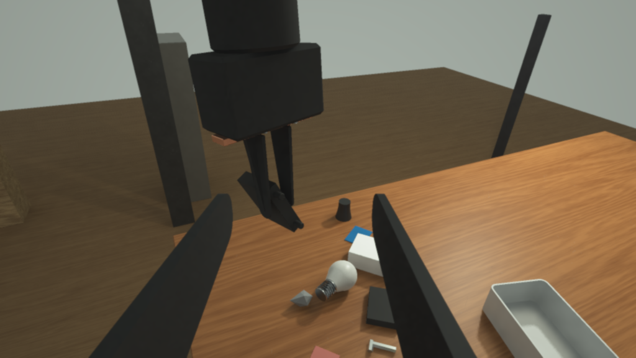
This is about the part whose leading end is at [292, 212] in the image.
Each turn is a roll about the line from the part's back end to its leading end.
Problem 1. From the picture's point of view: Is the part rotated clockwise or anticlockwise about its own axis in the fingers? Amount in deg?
Anticlockwise, 25 deg

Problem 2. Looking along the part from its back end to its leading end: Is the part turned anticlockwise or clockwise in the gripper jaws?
Clockwise

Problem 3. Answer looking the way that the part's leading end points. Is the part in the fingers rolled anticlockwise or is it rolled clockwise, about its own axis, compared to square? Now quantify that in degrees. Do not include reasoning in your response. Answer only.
Clockwise, 25 deg

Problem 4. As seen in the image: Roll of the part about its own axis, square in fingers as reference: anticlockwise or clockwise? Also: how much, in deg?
Anticlockwise, 25 deg
